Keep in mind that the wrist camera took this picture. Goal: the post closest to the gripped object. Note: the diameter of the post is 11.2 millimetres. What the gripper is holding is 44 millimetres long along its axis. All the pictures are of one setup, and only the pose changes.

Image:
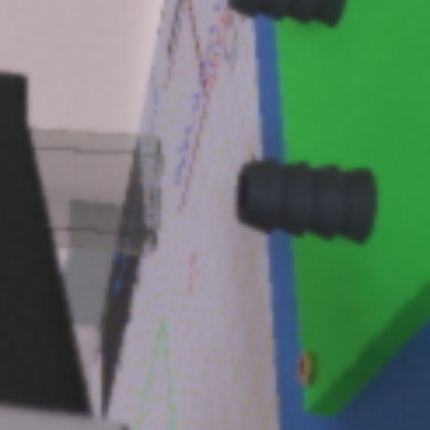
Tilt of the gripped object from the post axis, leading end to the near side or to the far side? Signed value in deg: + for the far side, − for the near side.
-4.4

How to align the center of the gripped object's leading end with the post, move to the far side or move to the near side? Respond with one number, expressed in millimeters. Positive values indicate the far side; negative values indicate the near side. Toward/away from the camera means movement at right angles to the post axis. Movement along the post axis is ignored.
0.2
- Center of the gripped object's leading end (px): (156, 194)
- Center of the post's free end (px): (242, 192)
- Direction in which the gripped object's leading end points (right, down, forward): [1.00, 0.06, -0.05]

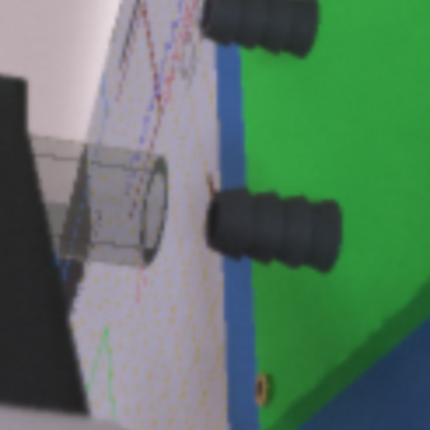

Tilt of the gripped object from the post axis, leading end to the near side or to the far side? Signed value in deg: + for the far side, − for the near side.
0.0

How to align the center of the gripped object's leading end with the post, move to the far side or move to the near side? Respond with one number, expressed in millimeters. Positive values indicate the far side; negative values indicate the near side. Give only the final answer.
0.0
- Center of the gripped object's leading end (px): (153, 211)
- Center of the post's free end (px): (213, 219)
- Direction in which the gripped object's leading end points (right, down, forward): [0.99, 0.15, 0.08]

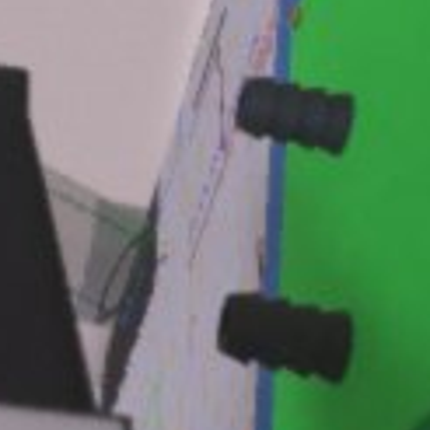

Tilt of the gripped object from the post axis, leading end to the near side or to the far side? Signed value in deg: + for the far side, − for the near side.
6.9
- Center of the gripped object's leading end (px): (124, 274)
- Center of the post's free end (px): (224, 322)
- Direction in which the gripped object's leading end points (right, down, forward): [0.87, 0.48, 0.05]

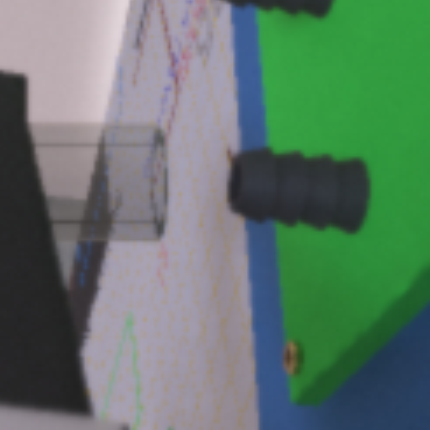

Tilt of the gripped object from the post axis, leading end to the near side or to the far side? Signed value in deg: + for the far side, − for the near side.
-3.6

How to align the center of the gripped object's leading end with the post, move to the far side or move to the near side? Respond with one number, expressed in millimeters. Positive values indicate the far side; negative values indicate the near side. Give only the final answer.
-2.4
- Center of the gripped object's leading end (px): (159, 182)
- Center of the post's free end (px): (235, 182)
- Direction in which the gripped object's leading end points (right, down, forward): [1.00, 0.00, 0.01]

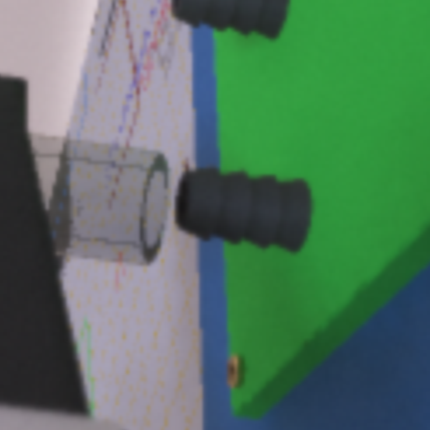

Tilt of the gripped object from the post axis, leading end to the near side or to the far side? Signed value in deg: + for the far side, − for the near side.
0.9

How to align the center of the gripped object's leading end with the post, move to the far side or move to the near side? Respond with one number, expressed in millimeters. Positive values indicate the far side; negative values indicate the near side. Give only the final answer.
-1.7
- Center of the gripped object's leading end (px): (154, 208)
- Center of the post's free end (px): (182, 199)
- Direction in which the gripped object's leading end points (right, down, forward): [0.98, 0.14, 0.11]

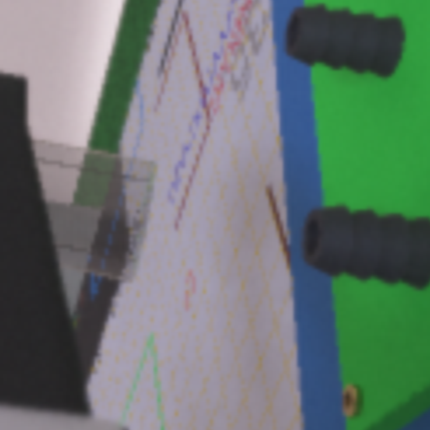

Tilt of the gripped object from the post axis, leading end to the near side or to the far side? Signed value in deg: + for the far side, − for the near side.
-15.2

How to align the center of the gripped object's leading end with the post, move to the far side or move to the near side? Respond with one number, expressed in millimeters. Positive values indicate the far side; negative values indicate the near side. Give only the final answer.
10.9
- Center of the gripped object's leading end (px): (144, 221)
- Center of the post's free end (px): (312, 237)
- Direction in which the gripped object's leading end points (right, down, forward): [0.97, 0.18, -0.19]
